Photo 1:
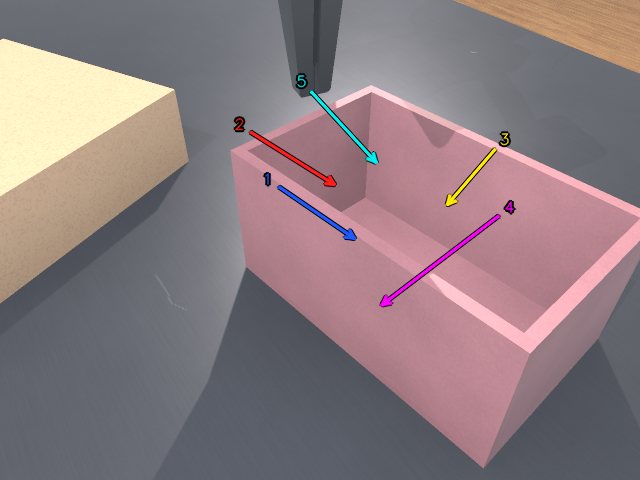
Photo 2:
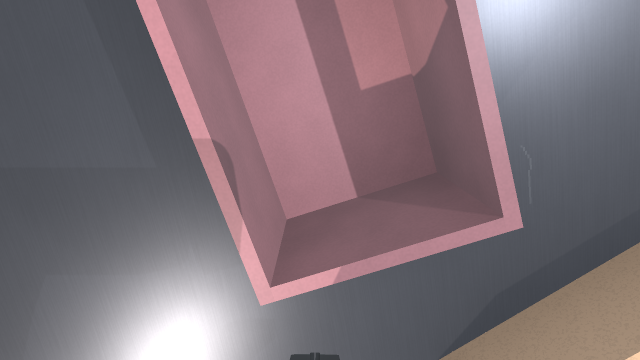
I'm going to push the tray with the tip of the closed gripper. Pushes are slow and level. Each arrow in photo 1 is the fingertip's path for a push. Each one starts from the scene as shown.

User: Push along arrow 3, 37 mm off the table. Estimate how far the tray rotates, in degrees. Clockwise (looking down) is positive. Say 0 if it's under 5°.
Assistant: 0

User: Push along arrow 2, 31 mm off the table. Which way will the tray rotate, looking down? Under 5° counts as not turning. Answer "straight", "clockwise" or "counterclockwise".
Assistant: straight
